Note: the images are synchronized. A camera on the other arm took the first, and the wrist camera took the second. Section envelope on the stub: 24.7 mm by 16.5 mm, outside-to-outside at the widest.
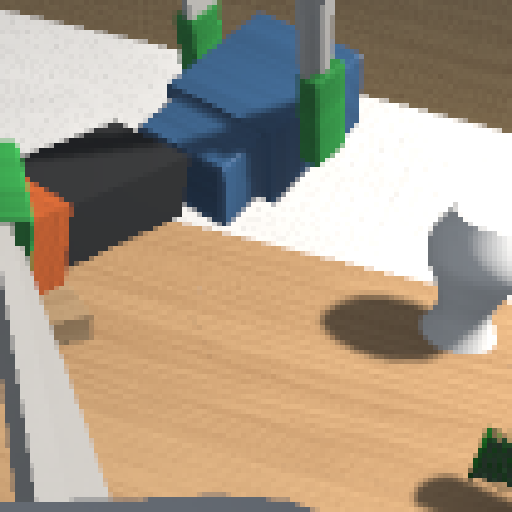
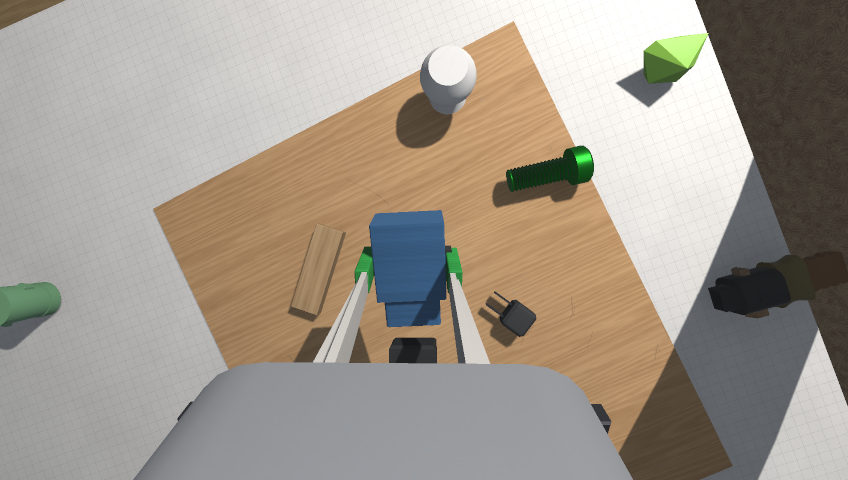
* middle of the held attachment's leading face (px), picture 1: (181, 176)
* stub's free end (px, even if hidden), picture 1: (153, 166)
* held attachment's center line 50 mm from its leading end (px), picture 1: (293, 80)
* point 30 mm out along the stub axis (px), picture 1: (227, 134)
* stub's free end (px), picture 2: (413, 341)
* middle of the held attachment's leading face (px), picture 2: (414, 315)
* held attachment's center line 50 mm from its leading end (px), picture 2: (408, 231)
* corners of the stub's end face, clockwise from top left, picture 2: (395, 337), (433, 337), (432, 345), (392, 345)
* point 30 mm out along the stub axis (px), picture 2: (412, 286)
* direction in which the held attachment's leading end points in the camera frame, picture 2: [0.05, 0.95, 0.32]
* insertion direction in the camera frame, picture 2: [0.02, 1.00, 0.01]
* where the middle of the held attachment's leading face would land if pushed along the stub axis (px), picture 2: (414, 337)
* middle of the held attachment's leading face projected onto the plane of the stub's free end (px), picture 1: (150, 190)
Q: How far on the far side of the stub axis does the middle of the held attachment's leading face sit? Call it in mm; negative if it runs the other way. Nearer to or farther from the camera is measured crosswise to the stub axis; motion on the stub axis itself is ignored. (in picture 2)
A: +7.0
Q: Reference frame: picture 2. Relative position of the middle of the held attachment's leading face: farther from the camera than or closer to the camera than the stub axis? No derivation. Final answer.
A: farther
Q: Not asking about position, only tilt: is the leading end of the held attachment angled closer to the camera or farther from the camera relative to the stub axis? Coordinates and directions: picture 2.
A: farther
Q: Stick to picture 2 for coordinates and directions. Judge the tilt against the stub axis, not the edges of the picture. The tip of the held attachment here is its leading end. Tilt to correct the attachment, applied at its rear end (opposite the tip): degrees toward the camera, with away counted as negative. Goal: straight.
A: -17.7°
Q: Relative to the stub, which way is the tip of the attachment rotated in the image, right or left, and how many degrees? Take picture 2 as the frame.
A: Right, 2.4 degrees
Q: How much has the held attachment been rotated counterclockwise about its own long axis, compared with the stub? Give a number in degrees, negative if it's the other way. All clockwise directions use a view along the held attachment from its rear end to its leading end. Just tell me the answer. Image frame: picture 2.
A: +3.1
